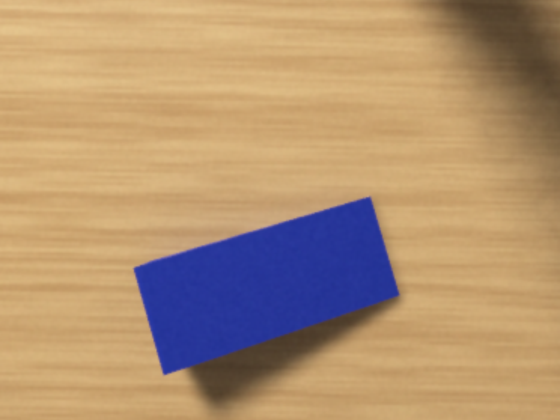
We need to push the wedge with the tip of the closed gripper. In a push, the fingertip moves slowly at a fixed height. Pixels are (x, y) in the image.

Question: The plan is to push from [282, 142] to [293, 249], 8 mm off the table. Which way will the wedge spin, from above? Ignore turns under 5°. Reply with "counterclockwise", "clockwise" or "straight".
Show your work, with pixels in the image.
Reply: In the image, it goes mostly down.
The center of mass is at [242, 289].
The push's line passes right of the center of mass.
Pushing down, right of the center of mass, turns it clockwise.
Answer: clockwise
